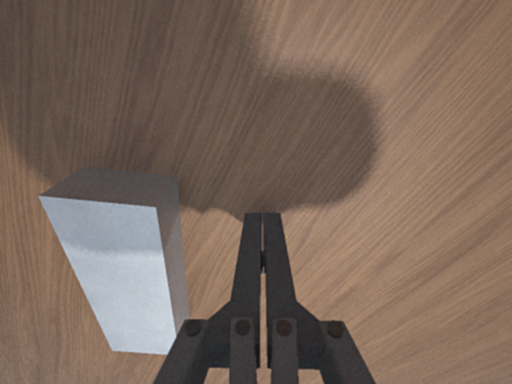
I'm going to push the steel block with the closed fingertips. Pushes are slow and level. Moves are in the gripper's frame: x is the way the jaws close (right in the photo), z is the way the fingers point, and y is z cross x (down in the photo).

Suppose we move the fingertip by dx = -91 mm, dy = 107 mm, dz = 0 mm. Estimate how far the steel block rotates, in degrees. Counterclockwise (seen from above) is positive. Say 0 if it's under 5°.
-22
